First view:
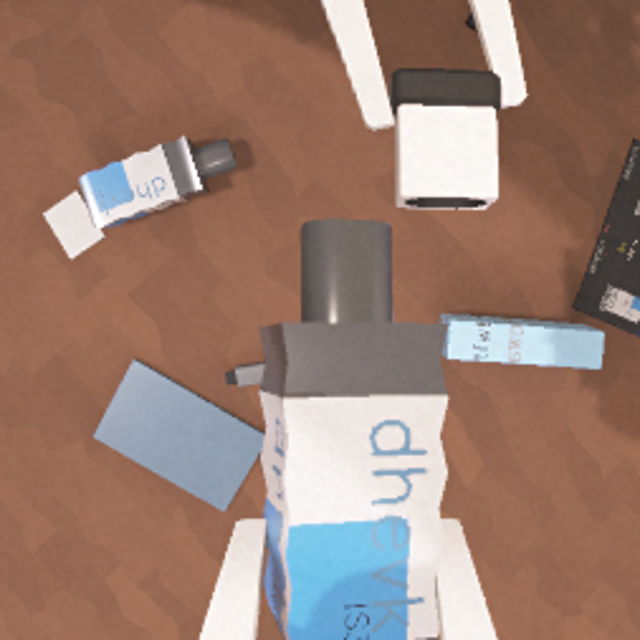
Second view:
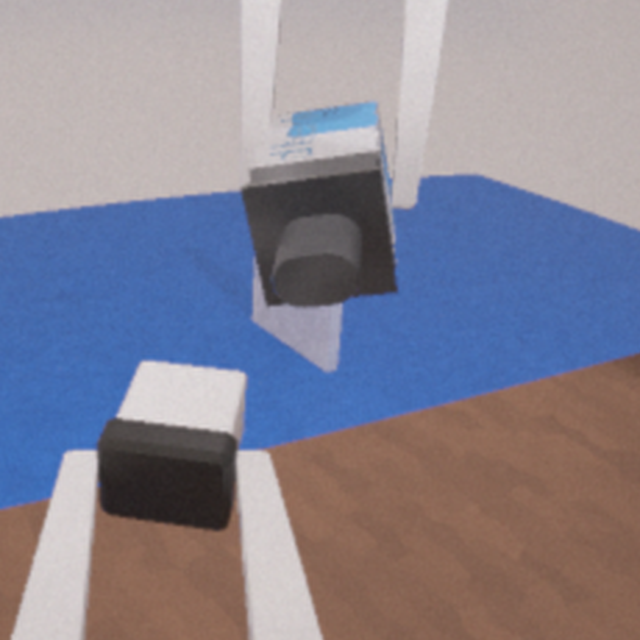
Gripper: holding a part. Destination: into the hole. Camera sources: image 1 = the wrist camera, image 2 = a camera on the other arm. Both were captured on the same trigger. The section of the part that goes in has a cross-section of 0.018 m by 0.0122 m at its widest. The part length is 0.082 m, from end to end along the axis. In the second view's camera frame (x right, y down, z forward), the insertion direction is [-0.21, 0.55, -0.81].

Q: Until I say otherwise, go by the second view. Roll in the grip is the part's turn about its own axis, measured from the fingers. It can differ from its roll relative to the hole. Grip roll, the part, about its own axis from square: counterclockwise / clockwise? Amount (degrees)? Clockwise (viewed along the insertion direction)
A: Clockwise, 14.2°
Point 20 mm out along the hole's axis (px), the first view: (447, 288)
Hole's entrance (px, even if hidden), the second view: (192, 398)

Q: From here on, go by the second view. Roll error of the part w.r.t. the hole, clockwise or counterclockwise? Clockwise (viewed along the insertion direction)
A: Clockwise

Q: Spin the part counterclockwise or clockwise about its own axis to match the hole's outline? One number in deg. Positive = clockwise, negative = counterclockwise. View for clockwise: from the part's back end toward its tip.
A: -14.2
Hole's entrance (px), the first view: (445, 202)
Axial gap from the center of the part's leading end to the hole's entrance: 9.4 mm

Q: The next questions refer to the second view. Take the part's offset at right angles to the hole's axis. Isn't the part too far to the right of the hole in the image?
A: Yes

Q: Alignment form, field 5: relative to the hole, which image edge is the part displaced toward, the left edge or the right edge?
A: Right edge
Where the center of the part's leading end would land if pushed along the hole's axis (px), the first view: (345, 178)
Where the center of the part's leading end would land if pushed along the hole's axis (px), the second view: (312, 303)

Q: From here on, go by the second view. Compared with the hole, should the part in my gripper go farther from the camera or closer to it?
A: It should go farther from the camera.
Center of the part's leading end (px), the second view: (315, 281)
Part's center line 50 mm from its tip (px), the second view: (327, 192)

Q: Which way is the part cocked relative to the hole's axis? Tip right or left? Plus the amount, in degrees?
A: 0.0°
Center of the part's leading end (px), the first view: (346, 224)
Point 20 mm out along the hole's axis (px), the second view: (208, 348)

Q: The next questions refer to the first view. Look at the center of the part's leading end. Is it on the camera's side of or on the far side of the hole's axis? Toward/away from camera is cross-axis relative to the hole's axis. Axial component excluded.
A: Camera's side
